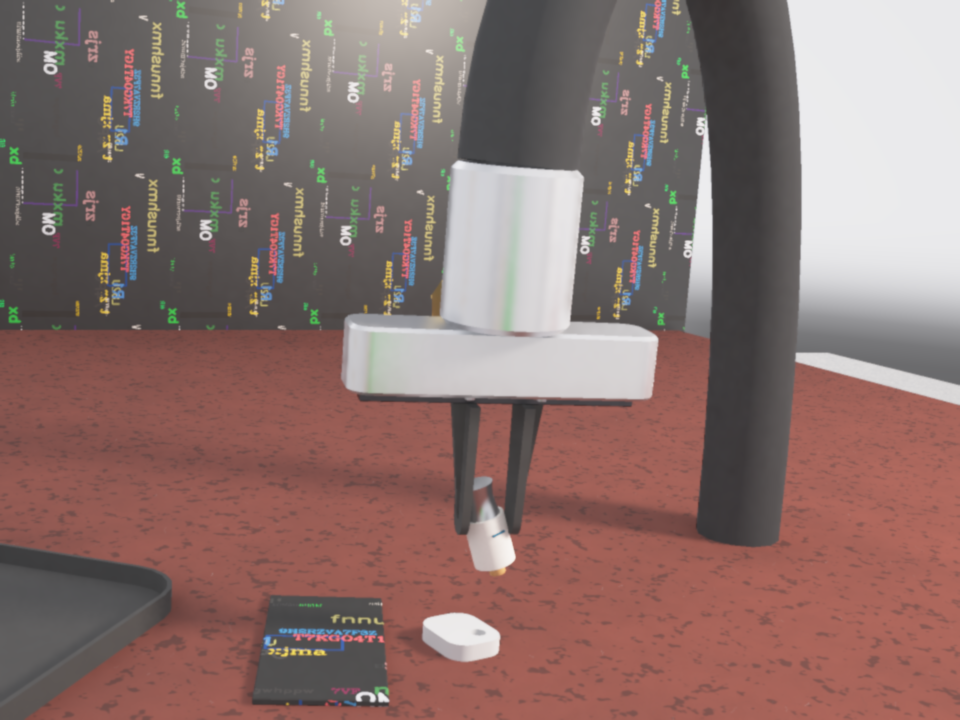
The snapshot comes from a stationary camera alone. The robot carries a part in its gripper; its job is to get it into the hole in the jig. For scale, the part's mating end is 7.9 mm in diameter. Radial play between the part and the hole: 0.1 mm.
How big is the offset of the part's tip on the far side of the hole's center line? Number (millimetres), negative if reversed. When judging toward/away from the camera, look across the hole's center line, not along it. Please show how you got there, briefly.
Tip at (497, 572), hole at (478, 632)
Gap along the axis ≈ 28.6 mm
Pushed straight in, it lands at (493, 627)
Its miss has a component of 5.7 px to the far side
Scale that way ≈ 0.8 px/mm
Offset = 5.7 / 0.8 = 7.1 mm
Answer: +7.1
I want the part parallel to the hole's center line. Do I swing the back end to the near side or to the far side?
far side
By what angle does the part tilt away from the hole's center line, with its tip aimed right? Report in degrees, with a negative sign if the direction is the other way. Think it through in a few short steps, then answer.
Tip at (497, 572)
30 mm back along its center line: (483, 516)
If it were straight, that would be at (502, 513)
The difference has a component of 18.6 px left
At about 2.06 px/mm, that's 18.6 / 2.06 = 9.0 mm
Its back end leans asin(9.0 / 30) = 17° that way, so its tip points right
Answer: +17
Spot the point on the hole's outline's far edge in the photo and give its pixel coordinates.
(478, 629)
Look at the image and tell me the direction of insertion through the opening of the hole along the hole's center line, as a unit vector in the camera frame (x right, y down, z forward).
[-0.07, 0.98, 0.16]
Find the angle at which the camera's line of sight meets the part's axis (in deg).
66
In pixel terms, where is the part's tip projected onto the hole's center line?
(482, 576)
